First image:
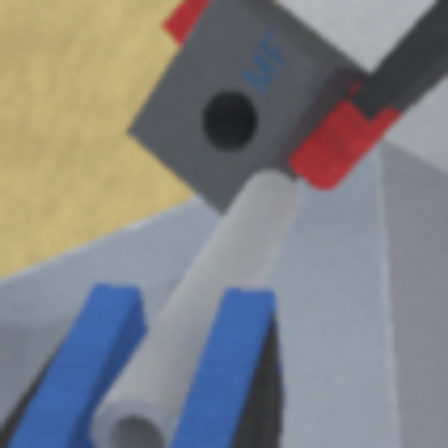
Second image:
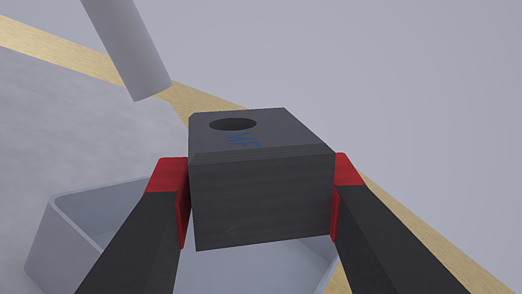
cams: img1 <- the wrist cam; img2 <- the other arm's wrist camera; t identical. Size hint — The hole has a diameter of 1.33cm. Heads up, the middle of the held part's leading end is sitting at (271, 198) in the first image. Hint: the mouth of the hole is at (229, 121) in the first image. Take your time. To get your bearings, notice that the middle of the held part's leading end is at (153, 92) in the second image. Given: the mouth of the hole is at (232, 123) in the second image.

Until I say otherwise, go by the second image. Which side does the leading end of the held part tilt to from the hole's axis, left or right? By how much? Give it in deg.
20° right

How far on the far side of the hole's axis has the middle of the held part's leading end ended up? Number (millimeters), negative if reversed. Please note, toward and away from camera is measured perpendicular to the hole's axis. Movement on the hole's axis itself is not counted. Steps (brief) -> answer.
The second image: leading end at (153, 92), hole at (232, 123)
The first image: leading end at (271, 198), hole at (229, 121)
Let g be the gap along the axis, d the offset away from the second image's camera, and s the offset to the right in the second image
s ≈ -20.4 mm
In the second image it looks 9.1 mm out along the axis: 0.96 g + 0.26 d + 0.03 s = 9.1
In the first image it looks 14.7 mm across the axis (down is positive): 0.85 d - 0.53 s = 14.7
Solving: g = 8.9 mm, d = 4.6 mm
So: 4.6

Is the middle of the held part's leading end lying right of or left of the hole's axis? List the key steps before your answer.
Leading end at (153, 92), hole at (232, 123)
Gap along the axis ≈ 8.8 mm
Pushed straight in, it lands at (157, 124)
Its miss has a component of 75.2 px left
Scale that way ≈ 3.69 px/mm
Offset = 75.2 / 3.69 = 20.4 mm
So: left

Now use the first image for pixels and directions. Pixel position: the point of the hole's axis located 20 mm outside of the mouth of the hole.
(184, 117)

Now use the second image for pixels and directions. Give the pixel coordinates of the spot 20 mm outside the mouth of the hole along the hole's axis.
(229, 48)

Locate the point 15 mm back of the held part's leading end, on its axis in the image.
(126, 38)

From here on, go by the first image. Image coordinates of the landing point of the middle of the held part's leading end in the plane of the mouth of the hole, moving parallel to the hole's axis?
(288, 197)

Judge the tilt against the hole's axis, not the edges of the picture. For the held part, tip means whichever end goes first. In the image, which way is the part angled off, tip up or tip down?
Tip up

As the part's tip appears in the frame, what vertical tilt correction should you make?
Tip tilted down
